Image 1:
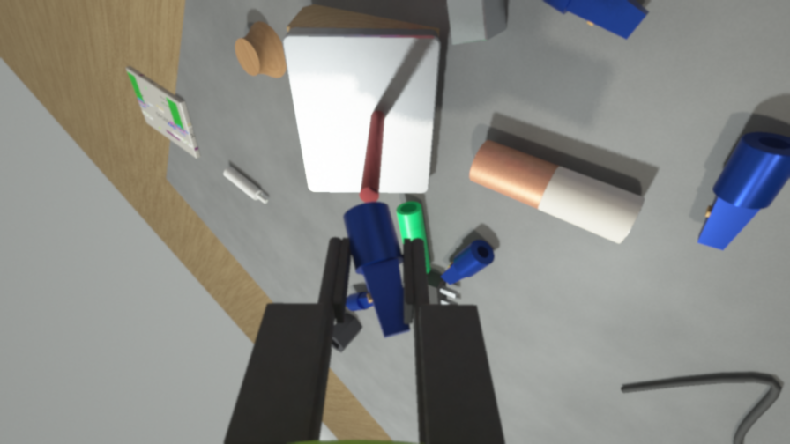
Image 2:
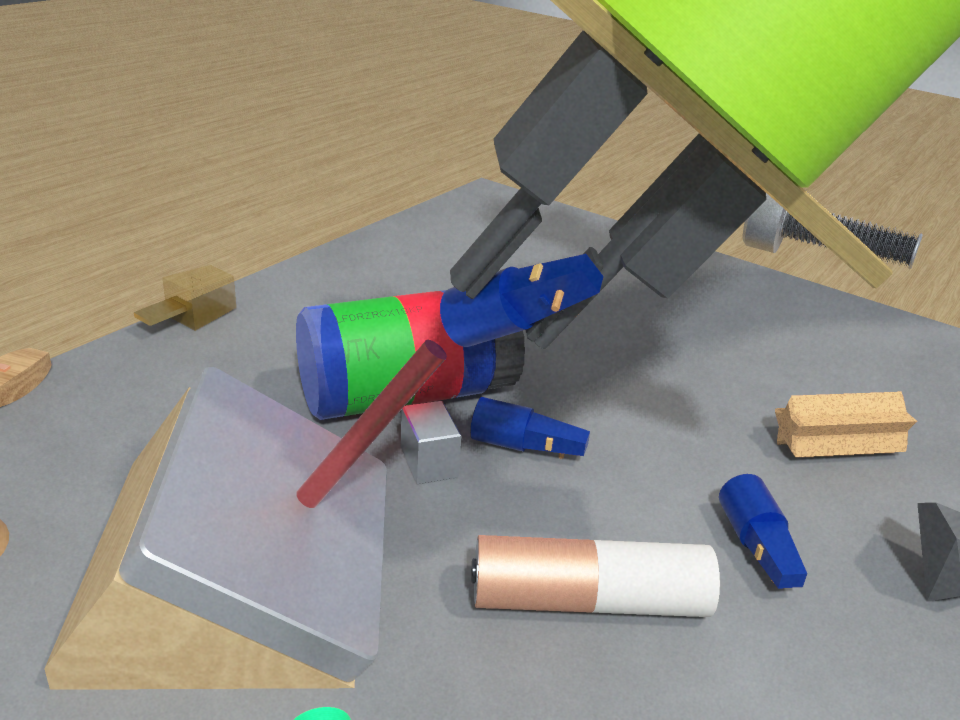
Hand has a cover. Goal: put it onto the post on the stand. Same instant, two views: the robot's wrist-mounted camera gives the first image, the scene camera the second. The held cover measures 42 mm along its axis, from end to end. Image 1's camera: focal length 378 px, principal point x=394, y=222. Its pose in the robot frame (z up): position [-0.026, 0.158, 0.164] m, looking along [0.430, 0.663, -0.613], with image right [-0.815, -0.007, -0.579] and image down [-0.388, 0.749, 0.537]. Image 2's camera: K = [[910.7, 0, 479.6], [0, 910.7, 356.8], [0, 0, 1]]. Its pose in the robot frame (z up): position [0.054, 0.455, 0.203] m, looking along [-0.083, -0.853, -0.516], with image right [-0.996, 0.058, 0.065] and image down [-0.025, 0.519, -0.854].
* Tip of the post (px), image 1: x=369, y=195
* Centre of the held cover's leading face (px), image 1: x=366, y=211
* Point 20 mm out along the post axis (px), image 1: x=365, y=232
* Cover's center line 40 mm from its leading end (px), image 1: x=395, y=327
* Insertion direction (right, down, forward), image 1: [0.02, -0.66, 0.75]
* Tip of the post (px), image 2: x=435, y=349
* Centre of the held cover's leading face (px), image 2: x=459, y=317
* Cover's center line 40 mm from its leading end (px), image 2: x=585, y=275
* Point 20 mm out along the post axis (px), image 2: x=481, y=296
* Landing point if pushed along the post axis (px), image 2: x=434, y=346
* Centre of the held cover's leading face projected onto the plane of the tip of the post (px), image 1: x=368, y=192

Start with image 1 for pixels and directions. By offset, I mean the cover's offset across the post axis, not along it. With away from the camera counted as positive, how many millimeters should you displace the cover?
1.2 mm

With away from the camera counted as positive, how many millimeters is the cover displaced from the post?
-1.2 mm

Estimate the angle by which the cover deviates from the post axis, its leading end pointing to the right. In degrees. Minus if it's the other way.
-19

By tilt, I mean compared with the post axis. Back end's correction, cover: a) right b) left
b

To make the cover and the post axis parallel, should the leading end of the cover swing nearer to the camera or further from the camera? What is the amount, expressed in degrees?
Further, 25°

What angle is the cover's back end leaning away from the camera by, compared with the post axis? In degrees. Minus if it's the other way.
25

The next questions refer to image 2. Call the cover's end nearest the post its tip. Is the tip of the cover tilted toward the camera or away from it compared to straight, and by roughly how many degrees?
Away from the camera, 21°

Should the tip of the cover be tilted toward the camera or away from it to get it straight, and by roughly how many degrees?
Toward the camera, 21°
